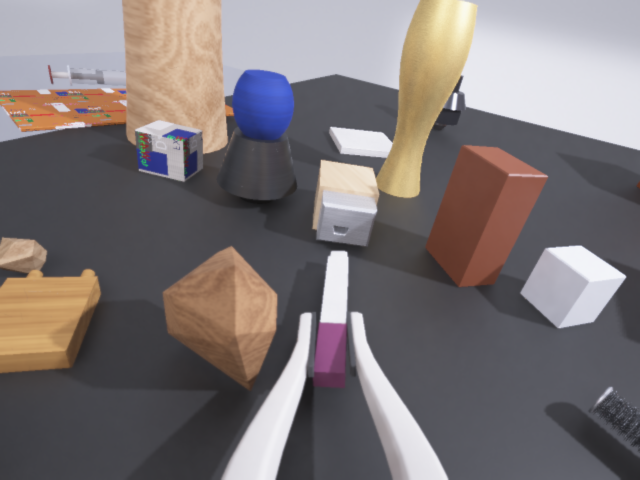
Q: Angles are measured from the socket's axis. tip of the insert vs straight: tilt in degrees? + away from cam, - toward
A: +2°

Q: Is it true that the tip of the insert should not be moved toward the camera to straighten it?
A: No

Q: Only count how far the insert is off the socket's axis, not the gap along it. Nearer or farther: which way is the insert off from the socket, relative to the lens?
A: Farther

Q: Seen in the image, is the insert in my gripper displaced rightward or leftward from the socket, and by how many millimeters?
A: Leftward, 1.2 mm

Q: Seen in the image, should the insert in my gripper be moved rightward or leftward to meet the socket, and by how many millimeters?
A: Rightward, 1.2 mm

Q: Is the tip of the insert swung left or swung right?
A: It's swung right.

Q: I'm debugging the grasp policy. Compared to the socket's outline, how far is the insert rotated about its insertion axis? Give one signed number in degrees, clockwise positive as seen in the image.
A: -10°

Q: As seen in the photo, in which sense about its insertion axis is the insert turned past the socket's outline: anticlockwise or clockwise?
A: anticlockwise

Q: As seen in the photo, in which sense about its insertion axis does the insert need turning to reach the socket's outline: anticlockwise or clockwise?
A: clockwise
